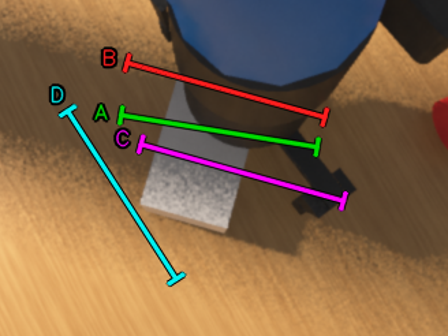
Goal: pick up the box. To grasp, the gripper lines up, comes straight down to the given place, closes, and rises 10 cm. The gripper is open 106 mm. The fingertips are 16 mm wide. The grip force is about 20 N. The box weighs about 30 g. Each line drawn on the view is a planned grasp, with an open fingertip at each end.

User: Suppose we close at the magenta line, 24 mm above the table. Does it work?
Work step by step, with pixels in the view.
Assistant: Open fingertips: (140, 144) and (343, 200)
Way in: clear.
The fingers overlap it by 16 mm from their tips.
Width at the pads: 43 mm
Once gripped, the pads press on it head-on.
Weight: about 30 g
Center of mass: (202, 155), 4 mm horizontally from the middle of where it's gripped
The pads can hold that.
Answer: Yes.
